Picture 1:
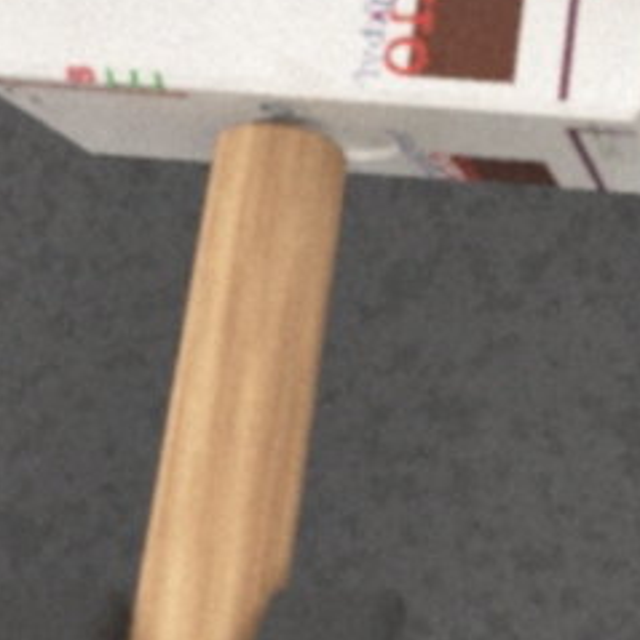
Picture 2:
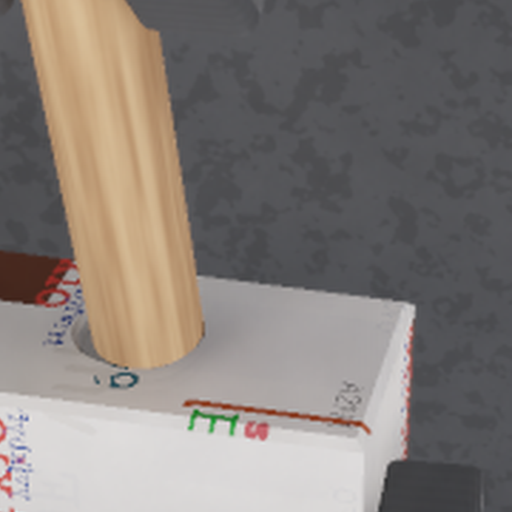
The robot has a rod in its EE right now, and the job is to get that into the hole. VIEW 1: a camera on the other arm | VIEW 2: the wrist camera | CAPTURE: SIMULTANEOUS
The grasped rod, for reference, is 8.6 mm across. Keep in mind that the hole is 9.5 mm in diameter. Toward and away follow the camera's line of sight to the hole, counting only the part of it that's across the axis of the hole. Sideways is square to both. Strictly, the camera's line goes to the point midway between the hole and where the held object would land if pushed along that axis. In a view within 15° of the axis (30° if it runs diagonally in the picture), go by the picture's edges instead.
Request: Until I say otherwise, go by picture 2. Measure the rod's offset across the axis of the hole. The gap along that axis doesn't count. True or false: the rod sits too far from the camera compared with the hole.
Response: False
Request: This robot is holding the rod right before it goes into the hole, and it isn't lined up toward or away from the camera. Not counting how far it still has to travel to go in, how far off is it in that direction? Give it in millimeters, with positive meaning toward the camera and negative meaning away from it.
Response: +3.1 mm
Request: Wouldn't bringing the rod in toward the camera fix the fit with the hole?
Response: No
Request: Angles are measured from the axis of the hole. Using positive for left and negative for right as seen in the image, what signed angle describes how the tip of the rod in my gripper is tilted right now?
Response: -6°
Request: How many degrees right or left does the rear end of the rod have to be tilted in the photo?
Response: 6° right.
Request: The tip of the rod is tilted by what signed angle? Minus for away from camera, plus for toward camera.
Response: -8°
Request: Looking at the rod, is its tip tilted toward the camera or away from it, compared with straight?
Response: away
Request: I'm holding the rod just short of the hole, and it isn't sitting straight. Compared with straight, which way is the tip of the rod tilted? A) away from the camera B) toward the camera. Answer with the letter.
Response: A
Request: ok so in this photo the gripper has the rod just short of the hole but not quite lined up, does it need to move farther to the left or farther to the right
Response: farther to the left
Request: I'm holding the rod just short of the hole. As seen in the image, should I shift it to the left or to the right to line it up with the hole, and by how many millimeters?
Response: To the left, 0.8 mm
